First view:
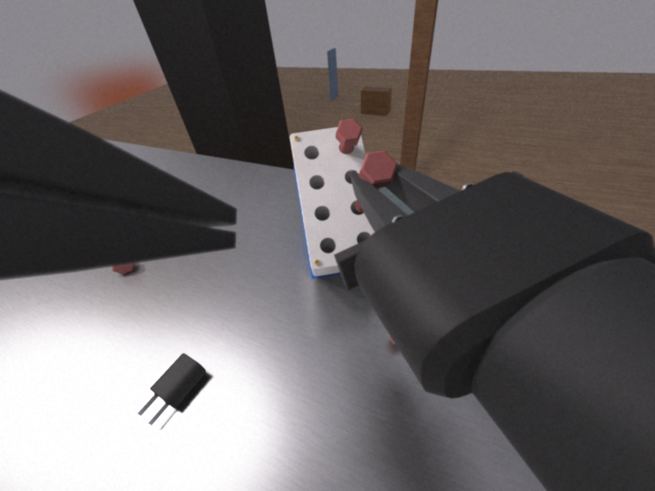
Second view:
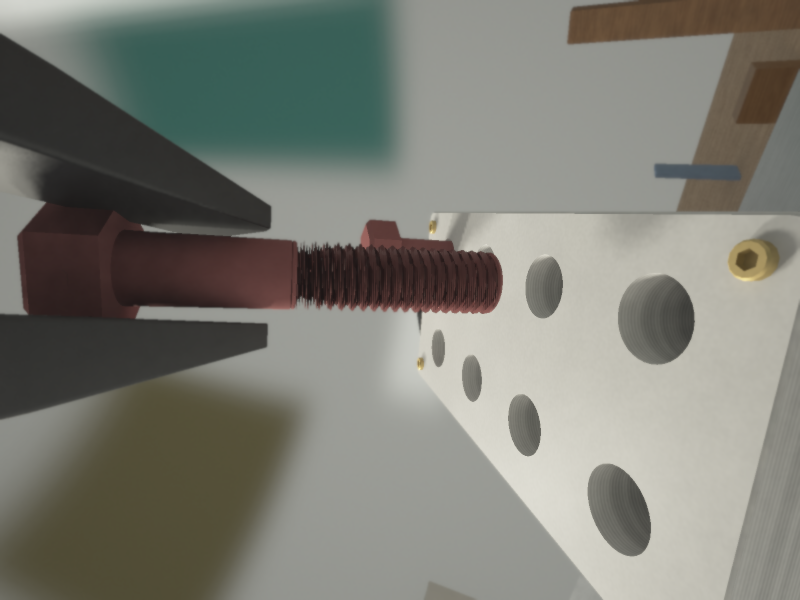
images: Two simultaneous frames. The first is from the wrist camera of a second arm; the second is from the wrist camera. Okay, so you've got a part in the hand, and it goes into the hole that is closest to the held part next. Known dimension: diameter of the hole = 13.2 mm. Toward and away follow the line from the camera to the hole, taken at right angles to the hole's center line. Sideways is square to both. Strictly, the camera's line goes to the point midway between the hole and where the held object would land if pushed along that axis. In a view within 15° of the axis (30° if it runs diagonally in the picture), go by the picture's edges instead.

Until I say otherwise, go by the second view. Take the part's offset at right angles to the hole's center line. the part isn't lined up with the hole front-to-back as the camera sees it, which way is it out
forward, toward the camera
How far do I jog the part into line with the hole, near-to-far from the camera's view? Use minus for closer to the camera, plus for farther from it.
+3.5 mm
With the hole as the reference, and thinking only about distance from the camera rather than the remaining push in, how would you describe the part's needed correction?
Further from the camera
